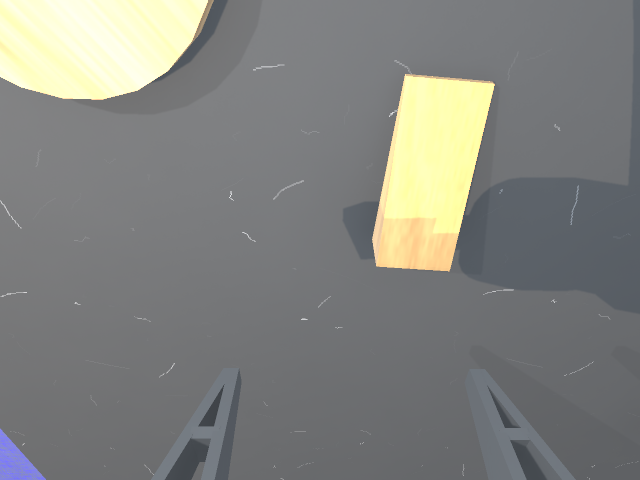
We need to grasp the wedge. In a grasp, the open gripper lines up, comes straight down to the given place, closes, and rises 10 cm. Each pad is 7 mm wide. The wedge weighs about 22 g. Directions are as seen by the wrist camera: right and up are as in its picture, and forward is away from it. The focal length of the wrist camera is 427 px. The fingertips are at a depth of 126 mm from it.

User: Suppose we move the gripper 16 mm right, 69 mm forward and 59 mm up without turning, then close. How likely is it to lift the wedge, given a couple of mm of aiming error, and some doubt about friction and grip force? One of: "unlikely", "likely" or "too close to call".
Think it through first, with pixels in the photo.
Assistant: Open fingertips: [302, 198] and [449, 199]
Their height above the table: 8 mm
Way in: a finger hits the wedge at [452, 214].
Answer: unlikely

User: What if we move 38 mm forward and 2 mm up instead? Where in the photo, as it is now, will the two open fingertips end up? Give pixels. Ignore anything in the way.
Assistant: [258, 338] and [432, 339]

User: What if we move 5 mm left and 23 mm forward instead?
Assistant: [238, 354] and [430, 355]
